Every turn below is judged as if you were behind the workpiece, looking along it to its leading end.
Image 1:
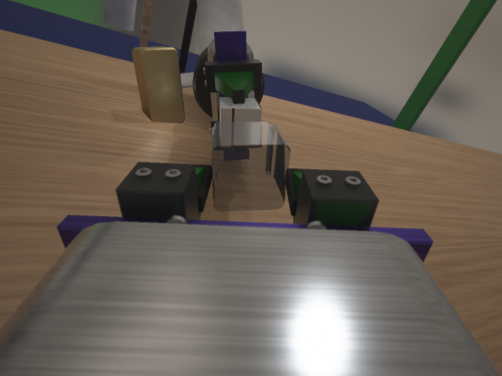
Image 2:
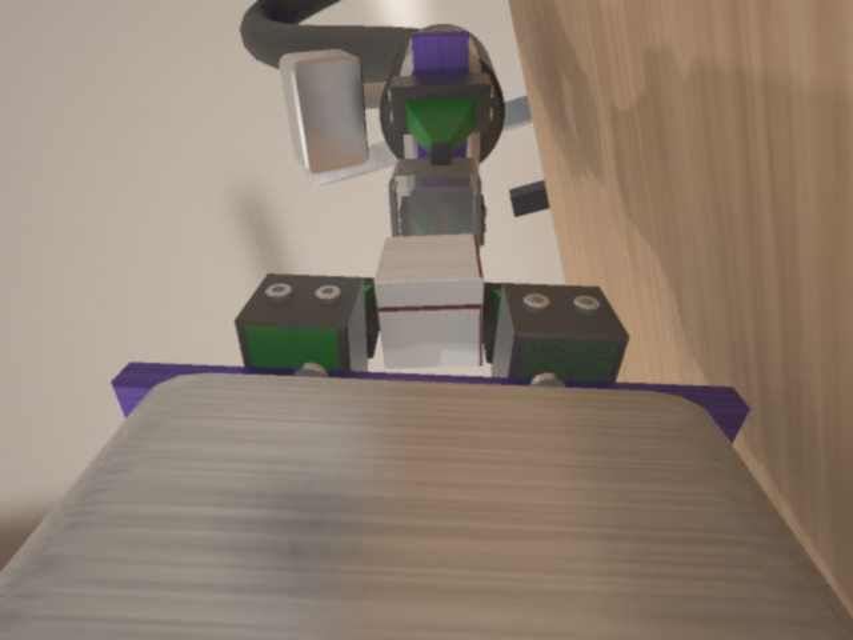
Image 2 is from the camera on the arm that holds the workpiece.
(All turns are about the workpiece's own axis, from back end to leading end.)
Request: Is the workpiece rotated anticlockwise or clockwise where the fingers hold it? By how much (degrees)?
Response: anticlockwise, 5°

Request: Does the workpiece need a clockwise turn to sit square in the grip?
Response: yes
